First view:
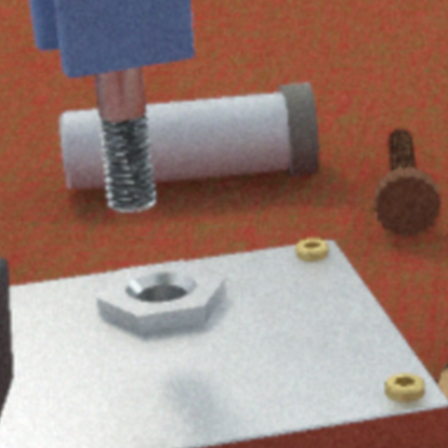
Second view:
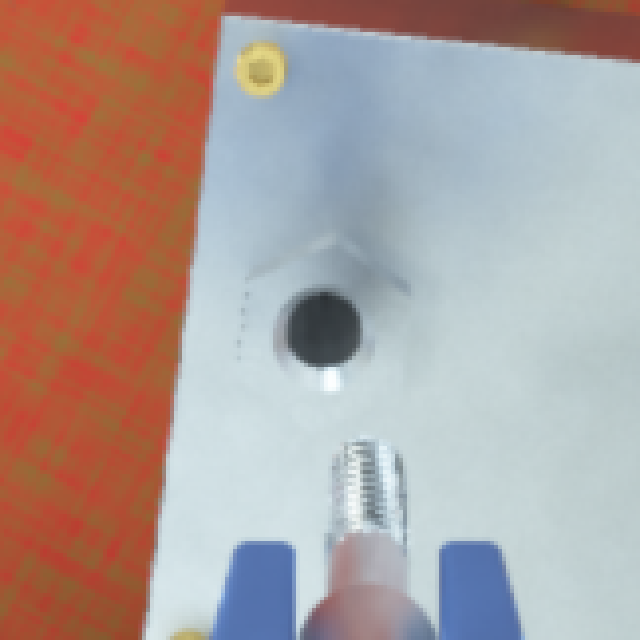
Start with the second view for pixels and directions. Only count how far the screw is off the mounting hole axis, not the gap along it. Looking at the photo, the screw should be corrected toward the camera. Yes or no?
Yes
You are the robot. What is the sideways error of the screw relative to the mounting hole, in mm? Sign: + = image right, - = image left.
+4.3 mm
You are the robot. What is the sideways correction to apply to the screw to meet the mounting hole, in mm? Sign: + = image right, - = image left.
-4.3 mm
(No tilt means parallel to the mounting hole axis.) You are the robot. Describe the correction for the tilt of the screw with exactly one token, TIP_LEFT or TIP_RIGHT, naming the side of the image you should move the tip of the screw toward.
TIP_LEFT
